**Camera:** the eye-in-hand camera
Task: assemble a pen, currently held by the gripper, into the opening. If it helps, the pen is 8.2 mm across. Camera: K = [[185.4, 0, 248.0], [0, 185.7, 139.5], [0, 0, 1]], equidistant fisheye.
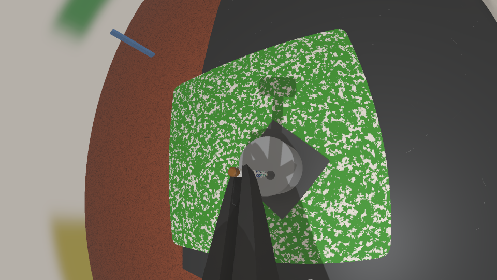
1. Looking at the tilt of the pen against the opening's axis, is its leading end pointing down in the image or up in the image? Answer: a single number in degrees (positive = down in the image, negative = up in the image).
0

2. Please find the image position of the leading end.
(268, 174)

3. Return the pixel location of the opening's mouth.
(270, 175)

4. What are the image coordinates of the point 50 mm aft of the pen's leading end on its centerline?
(250, 173)

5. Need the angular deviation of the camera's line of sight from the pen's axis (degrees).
22°

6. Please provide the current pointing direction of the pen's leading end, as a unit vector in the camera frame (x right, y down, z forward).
[0.46, 0.19, 0.86]

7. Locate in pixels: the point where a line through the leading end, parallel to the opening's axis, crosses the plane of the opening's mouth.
(270, 174)
